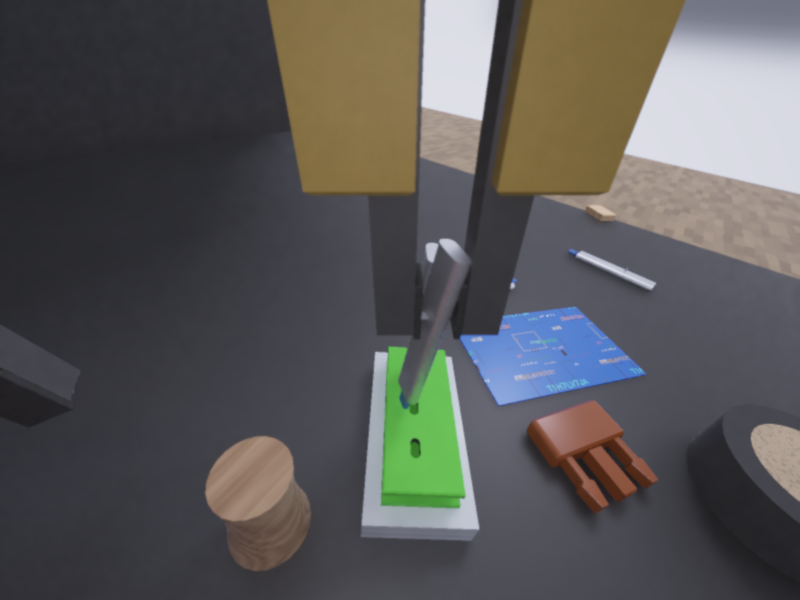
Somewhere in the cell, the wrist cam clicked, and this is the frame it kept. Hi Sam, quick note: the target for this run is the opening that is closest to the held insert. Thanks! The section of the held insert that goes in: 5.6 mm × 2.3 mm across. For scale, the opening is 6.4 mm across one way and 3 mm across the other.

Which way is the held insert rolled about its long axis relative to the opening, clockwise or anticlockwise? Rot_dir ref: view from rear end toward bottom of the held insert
anticlockwise
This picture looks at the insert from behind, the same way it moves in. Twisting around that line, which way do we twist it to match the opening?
Clockwise.
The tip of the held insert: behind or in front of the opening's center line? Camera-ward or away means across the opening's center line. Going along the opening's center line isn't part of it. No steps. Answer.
in front
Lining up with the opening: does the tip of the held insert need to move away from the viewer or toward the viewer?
away
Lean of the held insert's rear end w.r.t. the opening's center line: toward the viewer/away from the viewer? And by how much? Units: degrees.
away, 1°
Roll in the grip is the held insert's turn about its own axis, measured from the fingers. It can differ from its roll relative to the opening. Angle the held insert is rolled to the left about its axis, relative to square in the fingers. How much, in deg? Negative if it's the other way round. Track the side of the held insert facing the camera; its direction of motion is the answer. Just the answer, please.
-20
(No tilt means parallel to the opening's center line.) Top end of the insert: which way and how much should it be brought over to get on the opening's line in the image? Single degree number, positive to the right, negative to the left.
-5°
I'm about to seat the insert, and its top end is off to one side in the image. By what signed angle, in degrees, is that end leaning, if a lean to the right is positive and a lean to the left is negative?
5°
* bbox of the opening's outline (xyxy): [409, 398, 418, 414]
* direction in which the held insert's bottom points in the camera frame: [-0.19, 0.77, 0.61]
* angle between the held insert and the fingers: 11°
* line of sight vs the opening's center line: 35°
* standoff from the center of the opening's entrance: 2 mm
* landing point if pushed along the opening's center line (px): [403, 406]
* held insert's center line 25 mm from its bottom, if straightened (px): [412, 354]
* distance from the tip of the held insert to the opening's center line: 4 mm
